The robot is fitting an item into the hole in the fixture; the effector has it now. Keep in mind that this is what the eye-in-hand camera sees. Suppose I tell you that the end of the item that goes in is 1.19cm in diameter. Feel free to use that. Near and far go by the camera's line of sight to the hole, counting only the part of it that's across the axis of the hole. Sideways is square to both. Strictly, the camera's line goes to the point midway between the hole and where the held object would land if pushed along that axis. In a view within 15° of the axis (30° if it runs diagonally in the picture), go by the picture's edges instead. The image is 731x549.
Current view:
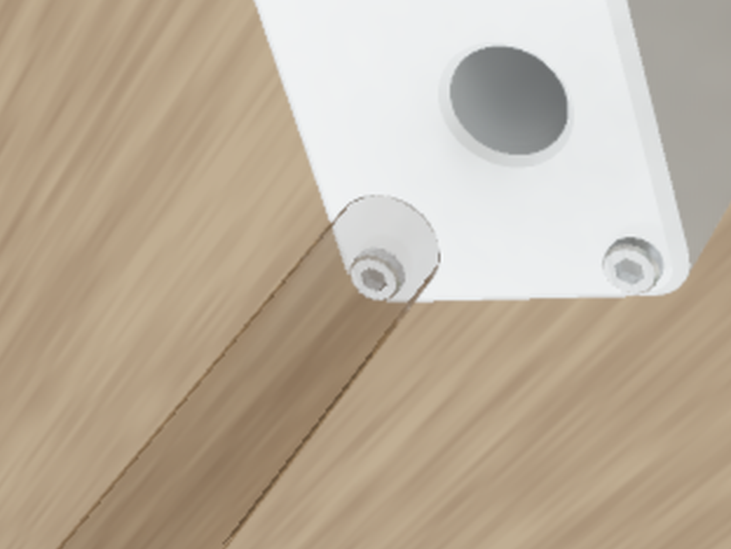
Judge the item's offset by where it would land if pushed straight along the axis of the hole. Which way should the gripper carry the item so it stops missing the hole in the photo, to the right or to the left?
It should carry it to the right.
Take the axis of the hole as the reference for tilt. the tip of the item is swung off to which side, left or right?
right
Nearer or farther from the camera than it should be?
farther
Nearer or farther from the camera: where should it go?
nearer
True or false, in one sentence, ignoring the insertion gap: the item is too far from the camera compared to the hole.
True, it is too far from the camera.
